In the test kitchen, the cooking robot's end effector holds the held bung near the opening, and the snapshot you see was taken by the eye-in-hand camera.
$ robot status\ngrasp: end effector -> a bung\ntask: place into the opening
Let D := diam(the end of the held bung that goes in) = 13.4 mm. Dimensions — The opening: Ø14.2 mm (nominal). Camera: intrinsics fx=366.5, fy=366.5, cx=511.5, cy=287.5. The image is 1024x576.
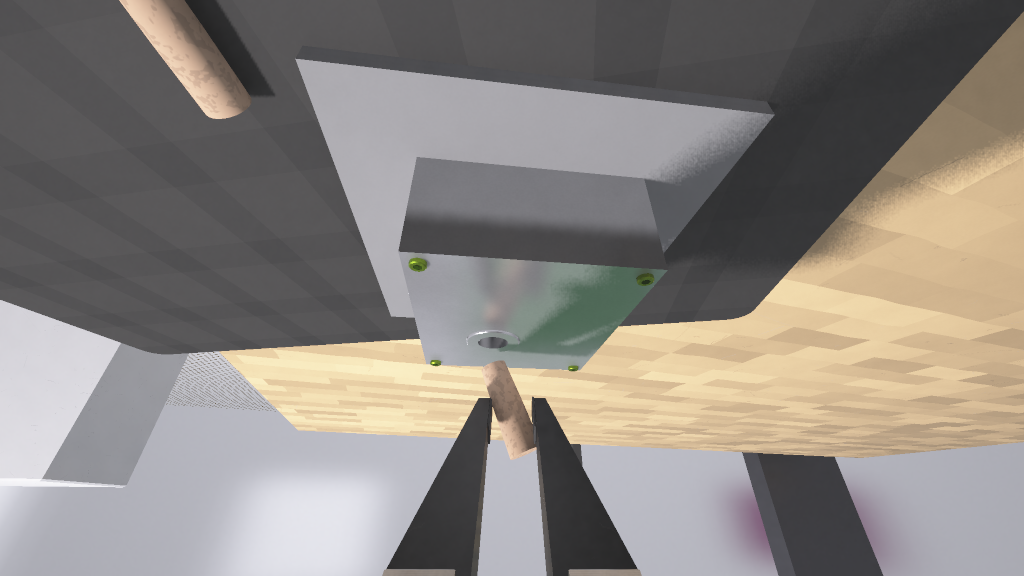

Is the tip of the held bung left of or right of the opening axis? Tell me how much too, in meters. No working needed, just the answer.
0.0004 m right
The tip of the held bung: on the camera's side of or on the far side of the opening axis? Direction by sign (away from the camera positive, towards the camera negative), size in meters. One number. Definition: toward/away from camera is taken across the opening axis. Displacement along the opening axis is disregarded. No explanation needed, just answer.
0.0053
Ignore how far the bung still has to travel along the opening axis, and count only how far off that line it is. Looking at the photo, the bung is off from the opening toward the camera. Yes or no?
No
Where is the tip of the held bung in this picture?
(493, 366)
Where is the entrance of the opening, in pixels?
(493, 342)
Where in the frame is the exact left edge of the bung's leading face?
(481, 370)
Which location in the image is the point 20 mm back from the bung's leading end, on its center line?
(508, 406)
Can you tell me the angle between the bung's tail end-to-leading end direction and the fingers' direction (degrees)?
46
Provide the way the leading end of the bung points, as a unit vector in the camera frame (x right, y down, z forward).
[-0.37, -0.80, 0.48]
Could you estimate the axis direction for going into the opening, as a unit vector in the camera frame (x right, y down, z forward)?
[0.00, -0.86, 0.51]
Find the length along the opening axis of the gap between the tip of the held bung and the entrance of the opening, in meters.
0.0096
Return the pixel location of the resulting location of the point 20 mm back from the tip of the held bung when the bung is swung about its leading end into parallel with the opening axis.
(492, 409)
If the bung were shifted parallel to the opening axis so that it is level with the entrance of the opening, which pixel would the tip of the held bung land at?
(493, 347)
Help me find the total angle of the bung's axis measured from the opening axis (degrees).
22
